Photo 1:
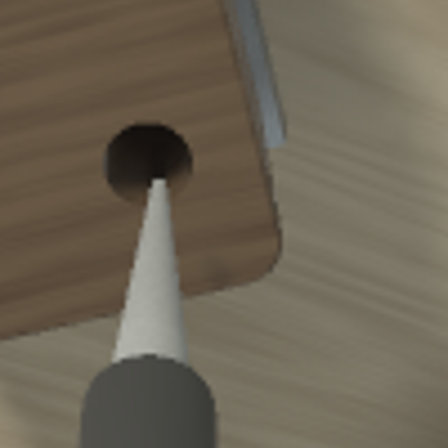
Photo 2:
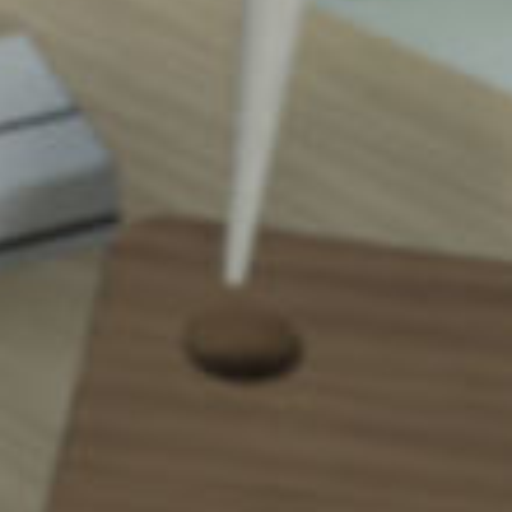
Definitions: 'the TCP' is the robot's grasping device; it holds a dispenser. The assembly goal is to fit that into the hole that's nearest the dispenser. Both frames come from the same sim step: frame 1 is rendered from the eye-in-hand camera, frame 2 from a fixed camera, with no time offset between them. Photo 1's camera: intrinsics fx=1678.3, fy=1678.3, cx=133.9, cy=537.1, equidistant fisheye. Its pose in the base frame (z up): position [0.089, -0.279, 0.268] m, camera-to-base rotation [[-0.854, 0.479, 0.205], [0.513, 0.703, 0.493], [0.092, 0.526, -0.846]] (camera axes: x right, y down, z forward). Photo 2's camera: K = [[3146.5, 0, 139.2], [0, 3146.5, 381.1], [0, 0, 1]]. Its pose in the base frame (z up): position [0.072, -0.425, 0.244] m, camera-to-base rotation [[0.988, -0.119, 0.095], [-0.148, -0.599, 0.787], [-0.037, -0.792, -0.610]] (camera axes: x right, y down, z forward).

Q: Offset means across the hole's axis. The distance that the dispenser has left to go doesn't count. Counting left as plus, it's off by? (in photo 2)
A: 1.3 mm
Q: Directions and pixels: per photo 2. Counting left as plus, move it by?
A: -1.3 mm
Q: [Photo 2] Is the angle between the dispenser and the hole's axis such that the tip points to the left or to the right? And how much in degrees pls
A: Left, 1°
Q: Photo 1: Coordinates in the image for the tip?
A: (159, 184)
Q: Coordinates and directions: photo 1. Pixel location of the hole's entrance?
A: (148, 164)
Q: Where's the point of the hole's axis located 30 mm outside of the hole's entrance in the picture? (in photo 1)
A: (146, 269)
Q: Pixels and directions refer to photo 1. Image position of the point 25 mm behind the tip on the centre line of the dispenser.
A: (155, 282)
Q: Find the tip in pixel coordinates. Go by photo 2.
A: (234, 277)
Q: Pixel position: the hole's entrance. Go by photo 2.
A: (242, 345)
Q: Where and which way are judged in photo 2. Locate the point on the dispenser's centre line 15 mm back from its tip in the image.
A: (255, 127)
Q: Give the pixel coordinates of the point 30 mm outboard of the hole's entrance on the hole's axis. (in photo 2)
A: (276, 46)
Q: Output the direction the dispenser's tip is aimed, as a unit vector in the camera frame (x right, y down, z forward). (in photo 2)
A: [-0.10, 0.79, 0.60]
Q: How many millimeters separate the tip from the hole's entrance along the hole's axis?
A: 6.8 mm
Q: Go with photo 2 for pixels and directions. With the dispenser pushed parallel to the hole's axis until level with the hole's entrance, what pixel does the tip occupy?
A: (226, 341)
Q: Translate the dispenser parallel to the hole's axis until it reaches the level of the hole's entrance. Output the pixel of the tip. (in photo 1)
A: (159, 163)
